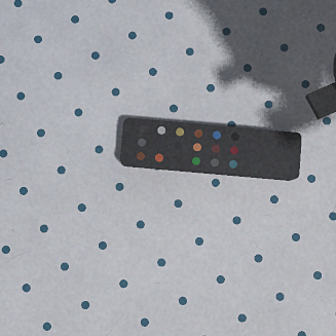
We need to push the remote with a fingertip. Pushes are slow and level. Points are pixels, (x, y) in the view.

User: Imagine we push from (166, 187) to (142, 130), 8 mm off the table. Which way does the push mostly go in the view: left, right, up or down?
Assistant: up

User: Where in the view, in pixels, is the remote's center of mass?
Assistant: (209, 149)

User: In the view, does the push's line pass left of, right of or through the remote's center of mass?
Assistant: Left of it

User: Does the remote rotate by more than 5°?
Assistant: Yes.
